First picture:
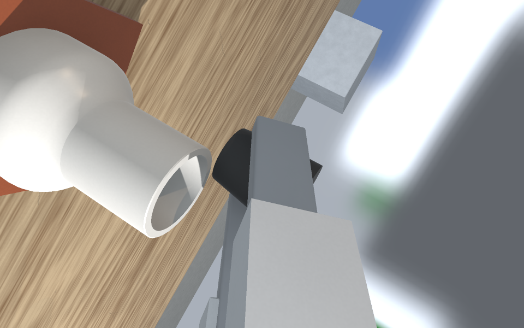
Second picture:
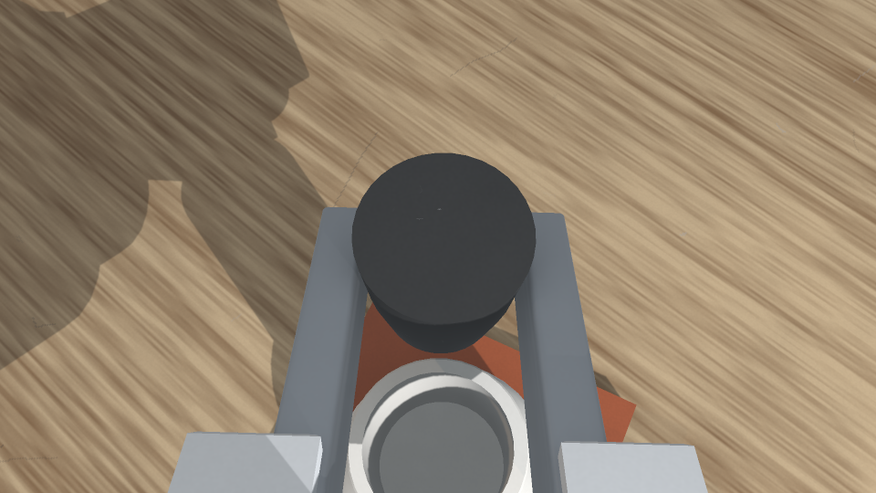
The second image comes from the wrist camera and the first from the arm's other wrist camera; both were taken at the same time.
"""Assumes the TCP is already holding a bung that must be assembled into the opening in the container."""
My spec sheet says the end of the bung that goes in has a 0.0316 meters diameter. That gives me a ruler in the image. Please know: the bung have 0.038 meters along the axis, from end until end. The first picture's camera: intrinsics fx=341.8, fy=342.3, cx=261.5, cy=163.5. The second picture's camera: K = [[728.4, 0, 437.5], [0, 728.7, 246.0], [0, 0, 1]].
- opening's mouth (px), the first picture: (181, 193)
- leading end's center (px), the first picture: (230, 154)
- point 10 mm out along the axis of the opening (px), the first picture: (203, 206)
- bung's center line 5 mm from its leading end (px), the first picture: (239, 159)
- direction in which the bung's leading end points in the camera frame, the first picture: [-0.83, -0.51, 0.20]
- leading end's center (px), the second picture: (440, 296)
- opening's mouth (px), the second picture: (437, 447)
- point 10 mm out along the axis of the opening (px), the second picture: (436, 442)
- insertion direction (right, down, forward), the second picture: [0.02, 0.37, 0.93]
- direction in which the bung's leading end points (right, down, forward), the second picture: [-0.01, 0.36, 0.93]
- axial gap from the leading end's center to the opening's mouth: 1 mm
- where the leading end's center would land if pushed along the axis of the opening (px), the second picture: (440, 297)
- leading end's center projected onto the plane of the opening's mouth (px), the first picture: (229, 153)
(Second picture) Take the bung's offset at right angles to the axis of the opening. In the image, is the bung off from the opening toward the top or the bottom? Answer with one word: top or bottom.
top
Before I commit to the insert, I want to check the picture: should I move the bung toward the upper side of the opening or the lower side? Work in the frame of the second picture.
Move it toward the lower side in the picture.
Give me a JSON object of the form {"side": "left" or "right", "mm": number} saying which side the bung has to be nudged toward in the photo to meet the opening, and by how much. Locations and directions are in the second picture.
{"side": "left", "mm": 1}
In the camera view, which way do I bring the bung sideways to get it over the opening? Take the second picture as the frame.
To the left
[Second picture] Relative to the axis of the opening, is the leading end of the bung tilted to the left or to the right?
left
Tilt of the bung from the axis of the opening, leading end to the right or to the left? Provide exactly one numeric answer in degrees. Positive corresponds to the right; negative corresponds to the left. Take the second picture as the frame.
-2
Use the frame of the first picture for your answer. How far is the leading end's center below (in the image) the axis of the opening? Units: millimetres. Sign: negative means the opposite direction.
-24
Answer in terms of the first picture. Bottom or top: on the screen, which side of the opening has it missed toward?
top
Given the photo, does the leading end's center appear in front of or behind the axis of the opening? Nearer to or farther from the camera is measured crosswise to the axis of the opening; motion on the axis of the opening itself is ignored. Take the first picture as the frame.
behind
